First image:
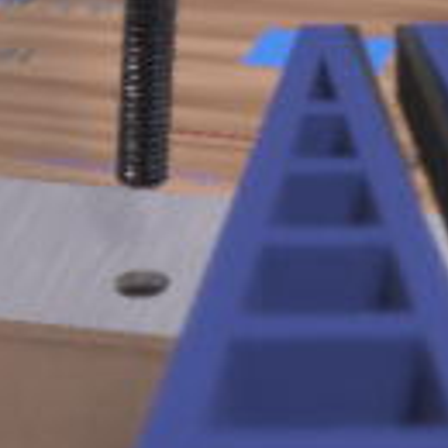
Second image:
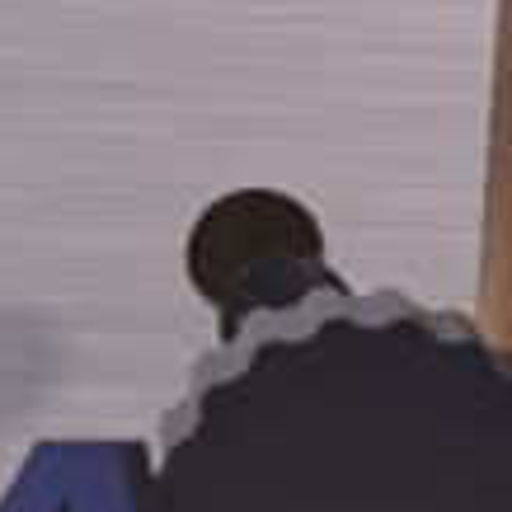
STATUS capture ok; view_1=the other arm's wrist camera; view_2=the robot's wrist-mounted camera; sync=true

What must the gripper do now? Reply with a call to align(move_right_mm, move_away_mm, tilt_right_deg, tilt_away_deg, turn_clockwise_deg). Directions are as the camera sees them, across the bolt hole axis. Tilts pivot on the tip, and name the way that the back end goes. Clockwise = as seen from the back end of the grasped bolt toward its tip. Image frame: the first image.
align(-0.7, 0.5, -5, 0, 0)
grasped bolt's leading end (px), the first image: (141, 179)
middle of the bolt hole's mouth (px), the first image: (141, 283)
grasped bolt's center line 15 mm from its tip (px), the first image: (146, 83)
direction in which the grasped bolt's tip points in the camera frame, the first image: [-0.05, 0.97, 0.25]
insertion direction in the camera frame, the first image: [0.04, 0.97, 0.26]
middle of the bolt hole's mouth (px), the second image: (255, 256)
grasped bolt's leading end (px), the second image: (286, 318)
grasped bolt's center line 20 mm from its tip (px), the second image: (315, 389)
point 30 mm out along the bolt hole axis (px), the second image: (302, 397)
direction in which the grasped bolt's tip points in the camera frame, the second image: [0.01, -0.10, 1.00]
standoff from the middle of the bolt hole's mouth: 17 mm
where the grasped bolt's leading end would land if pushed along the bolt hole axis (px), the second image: (261, 243)
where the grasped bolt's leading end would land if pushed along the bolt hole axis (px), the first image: (146, 285)
